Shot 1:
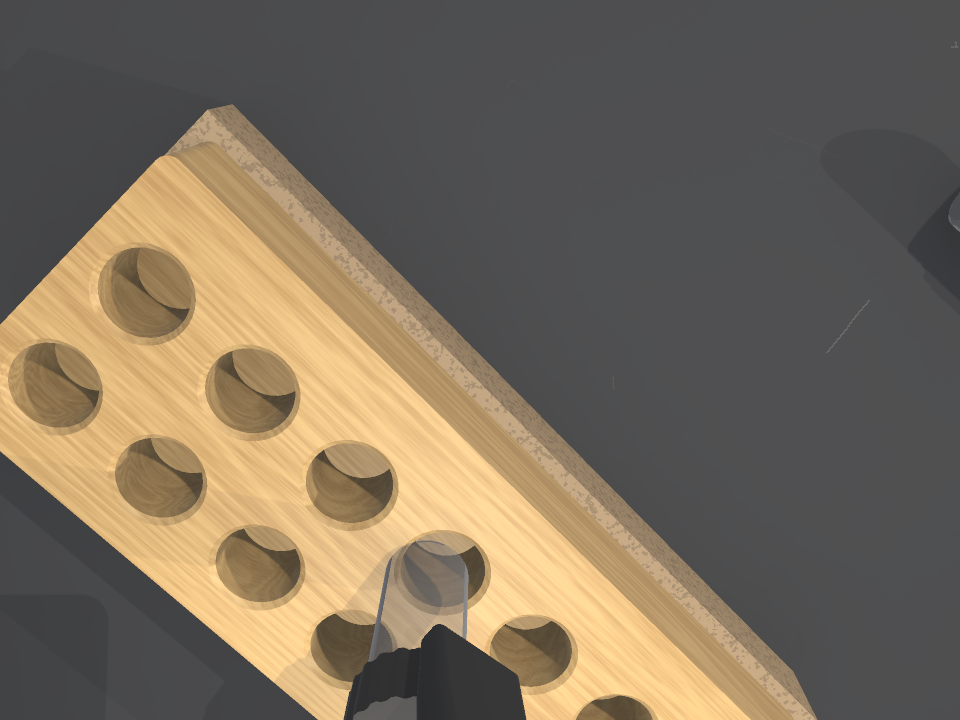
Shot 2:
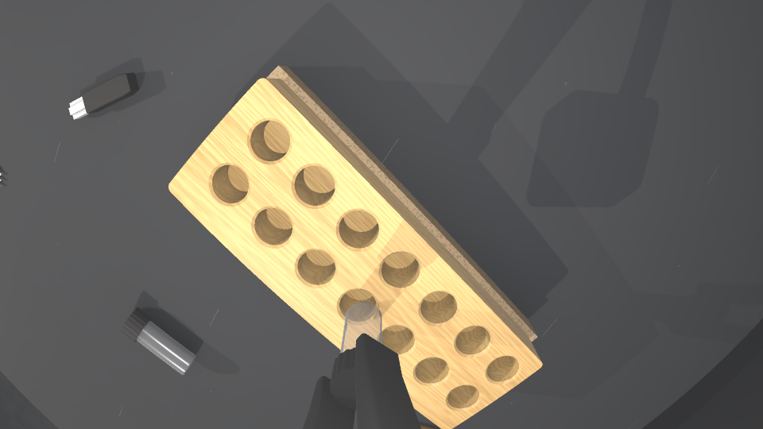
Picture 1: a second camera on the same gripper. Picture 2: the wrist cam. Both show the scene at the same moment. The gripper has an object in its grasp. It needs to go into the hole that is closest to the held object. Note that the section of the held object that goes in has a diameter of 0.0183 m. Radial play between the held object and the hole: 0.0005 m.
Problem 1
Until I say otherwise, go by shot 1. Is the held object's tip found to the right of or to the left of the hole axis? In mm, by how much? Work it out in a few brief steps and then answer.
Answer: Tip at (426, 575), hole at (442, 573)
Gap along the axis ≈ 5.1 mm
Pushed straight in, it lands at (428, 563)
Its miss has a component of 15.2 px to the left
Scale that way ≈ 4.44 px/mm
Offset = 15.2 / 4.44 = 3.4 mm
So: Left, 3.4 mm

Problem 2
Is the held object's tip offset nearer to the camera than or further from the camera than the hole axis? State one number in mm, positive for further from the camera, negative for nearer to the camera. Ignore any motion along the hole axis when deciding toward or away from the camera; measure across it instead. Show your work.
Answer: Shot 1: tip at (426, 575), hole at (442, 573)
Shot 2: tip at (363, 316), hole at (357, 307)
Let g be the gap along the axis, d the offset away from shot 1's camera, and s the offset to the right in shot 1
s ≈ -3.4 mm
In shot 1 it looks 0.7 mm out along the axis: 0.51 g + 0.86 d + 0.01 s = 0.7
In shot 2 it looks 4.4 mm out along the axis: 0.5 g - 0.86 d + 0.02 s = 4.4
Solving: g = 5.2 mm, d = -2.2 mm
So: -2.2

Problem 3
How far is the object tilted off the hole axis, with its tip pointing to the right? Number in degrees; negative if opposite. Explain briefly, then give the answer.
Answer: Tip at (426, 575)
30 mm back along its center line: (417, 658)
If it were straight, that would be at (418, 658)
The difference has a component of 0.3 px to the left
At about 5.27 px/mm, that's 0.3 / 5.27 = 0.1 mm
Its rear end leans asin(0.1 / 30) = 0° that way
So: 0

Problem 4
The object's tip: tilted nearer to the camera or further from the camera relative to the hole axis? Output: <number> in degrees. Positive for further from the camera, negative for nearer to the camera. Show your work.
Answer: If it were straight, the object would be seen about 31° from end-on
It's seen about 31° from end-on
Its rear end leans 31 - 31 = 0°
So: 0
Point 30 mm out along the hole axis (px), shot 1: (436, 653)
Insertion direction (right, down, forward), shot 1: [0.00, -0.30, 0.95]
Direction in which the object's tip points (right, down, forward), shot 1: [0.00, -0.30, 0.95]
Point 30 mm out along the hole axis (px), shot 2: (354, 340)
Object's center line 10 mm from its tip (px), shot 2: (363, 327)
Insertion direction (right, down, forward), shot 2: [0.00, -0.30, 0.95]
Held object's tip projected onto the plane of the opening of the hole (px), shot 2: (364, 311)
